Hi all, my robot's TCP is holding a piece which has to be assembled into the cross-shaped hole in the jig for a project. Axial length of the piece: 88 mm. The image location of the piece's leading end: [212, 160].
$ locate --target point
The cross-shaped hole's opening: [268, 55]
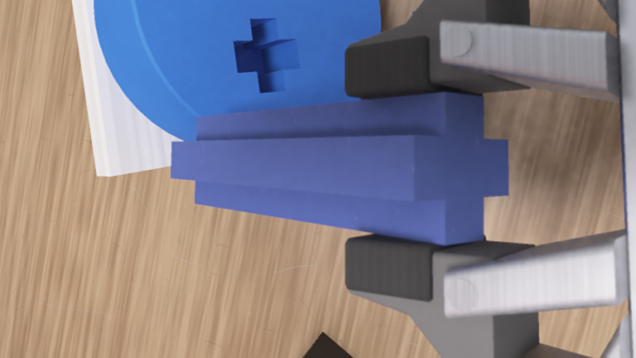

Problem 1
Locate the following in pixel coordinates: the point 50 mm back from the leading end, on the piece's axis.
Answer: [322, 163]
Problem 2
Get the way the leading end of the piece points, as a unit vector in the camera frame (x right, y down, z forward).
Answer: [-0.65, 0.04, 0.76]
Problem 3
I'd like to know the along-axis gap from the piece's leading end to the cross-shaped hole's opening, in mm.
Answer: 10 mm
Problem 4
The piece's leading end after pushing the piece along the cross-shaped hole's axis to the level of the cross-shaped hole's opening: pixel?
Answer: [195, 160]
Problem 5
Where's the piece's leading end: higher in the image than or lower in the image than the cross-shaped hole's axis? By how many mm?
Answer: Lower, 28 mm
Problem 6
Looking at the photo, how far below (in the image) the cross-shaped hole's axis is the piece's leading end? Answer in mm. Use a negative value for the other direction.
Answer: 28
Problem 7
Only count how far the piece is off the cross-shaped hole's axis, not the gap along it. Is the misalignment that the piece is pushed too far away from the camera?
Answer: No
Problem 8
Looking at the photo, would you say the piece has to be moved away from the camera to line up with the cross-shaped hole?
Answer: Yes
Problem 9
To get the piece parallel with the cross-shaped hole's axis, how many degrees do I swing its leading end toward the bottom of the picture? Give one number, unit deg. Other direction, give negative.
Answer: 1
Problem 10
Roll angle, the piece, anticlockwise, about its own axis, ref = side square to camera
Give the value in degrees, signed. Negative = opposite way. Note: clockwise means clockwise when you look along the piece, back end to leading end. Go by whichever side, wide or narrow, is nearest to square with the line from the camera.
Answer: 1
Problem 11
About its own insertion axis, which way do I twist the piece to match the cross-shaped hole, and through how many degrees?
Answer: Counterclockwise, through 9 degrees.
